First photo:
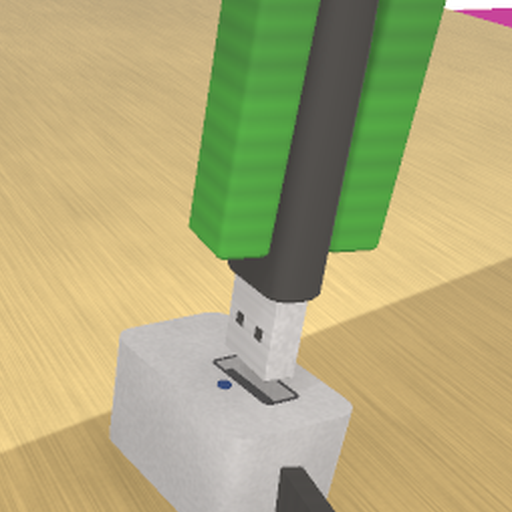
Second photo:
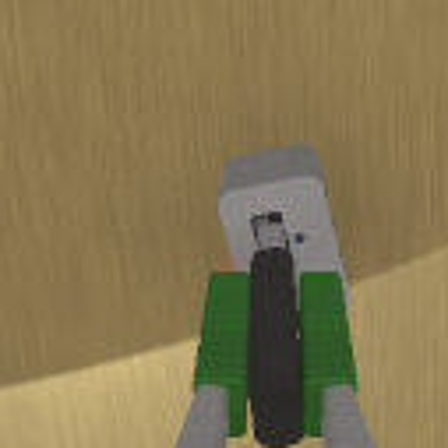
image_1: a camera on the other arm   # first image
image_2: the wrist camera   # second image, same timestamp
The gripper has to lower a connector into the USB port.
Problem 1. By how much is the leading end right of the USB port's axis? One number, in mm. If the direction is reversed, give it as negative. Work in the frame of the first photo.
-0.1
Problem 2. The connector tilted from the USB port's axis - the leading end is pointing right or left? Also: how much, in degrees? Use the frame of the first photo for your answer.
Right, 2°
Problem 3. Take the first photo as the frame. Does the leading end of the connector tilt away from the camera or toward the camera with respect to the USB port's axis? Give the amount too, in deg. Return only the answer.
Toward, 2°
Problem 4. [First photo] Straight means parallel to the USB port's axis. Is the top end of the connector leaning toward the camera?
No
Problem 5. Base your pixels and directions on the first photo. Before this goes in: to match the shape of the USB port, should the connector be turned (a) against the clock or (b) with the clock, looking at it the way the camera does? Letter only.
a
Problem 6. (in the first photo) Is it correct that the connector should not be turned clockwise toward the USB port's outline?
Yes
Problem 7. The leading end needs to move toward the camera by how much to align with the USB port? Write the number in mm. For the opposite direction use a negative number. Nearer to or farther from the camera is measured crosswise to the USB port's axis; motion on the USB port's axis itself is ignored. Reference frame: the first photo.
-0.1
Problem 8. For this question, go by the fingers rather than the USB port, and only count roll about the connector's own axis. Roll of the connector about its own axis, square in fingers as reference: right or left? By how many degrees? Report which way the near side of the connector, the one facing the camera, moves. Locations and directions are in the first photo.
Right, 4°
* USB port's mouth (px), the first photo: (254, 378)
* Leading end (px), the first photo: (257, 361)
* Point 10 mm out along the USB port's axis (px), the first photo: (267, 315)
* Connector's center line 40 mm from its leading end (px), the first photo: (310, 54)
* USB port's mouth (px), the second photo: (272, 243)
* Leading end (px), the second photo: (273, 249)
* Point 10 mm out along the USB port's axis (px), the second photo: (273, 267)
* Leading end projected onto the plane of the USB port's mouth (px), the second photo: (273, 243)
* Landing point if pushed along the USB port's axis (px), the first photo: (253, 378)
